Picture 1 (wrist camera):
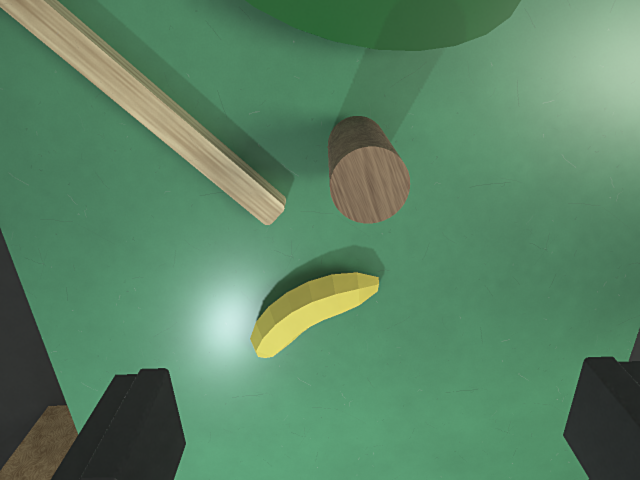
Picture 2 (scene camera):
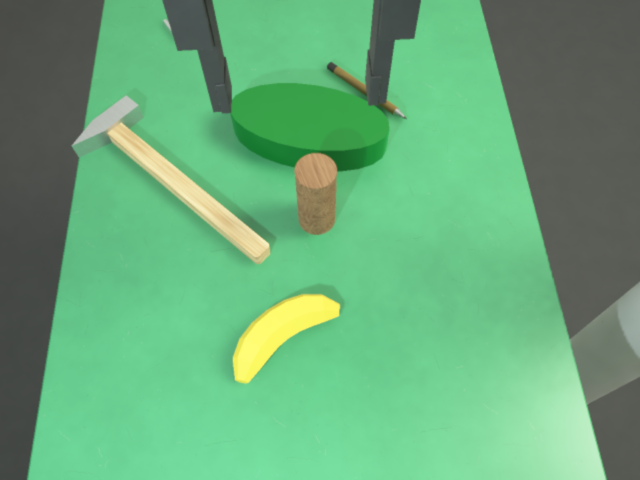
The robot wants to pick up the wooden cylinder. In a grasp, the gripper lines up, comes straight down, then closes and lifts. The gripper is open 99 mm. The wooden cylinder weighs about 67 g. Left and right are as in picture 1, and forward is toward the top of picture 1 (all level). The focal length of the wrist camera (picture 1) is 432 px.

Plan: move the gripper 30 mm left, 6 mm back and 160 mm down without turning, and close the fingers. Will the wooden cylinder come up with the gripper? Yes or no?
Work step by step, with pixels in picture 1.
Open fingertips: [210, 207] and [377, 201]
Their height above the table: 54 mm
Way in: a finger hits the wooden cylinder at [399, 209].
Answer: No

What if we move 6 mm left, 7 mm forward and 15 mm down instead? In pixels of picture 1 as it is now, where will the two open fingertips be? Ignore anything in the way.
[168, 346] and [527, 337]
